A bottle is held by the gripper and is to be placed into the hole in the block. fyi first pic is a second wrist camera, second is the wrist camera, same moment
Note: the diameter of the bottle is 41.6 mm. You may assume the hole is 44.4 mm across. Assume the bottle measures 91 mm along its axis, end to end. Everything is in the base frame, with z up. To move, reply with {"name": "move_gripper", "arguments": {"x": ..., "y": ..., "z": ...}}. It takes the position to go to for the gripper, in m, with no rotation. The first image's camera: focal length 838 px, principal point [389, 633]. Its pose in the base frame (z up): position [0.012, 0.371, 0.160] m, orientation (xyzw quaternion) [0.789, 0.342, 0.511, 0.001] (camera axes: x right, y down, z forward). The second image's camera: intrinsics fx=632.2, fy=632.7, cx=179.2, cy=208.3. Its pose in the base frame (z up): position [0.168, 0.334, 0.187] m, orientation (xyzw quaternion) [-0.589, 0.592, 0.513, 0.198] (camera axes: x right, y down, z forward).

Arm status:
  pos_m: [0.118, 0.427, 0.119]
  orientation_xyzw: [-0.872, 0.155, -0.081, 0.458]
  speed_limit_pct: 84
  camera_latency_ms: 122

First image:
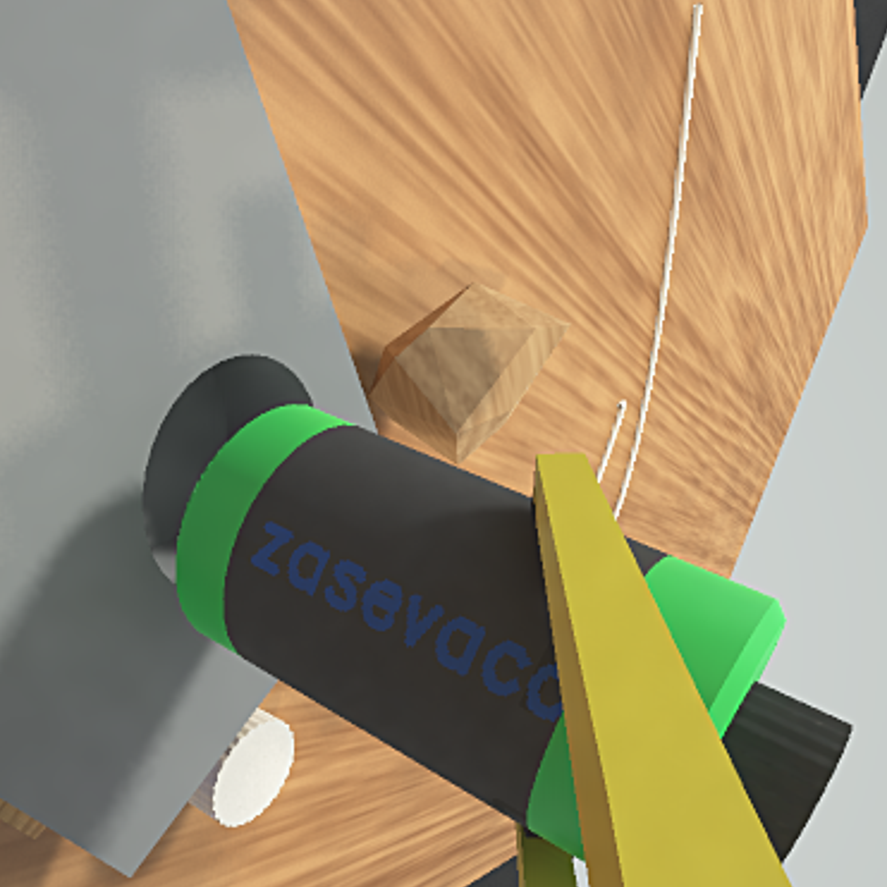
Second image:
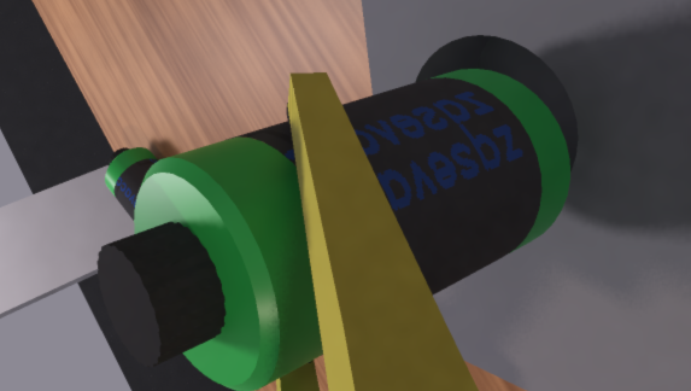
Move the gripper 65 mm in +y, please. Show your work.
Now at [0.118, 0.427, 0.119]
Move by [0.000, 0.065, 0.000]
x: 0.118 + 0.000 = 0.118
y: 0.427 + 0.065 = 0.492
z: 0.119 + 0.000 = 0.119
Answer: {"name": "move_gripper", "arguments": {"x": 0.118, "y": 0.492, "z": 0.119}}
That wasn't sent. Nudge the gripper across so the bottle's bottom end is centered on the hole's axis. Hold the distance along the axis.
{"name": "move_gripper", "arguments": {"x": 0.121, "y": 0.435, "z": 0.119}}
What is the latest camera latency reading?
122 ms
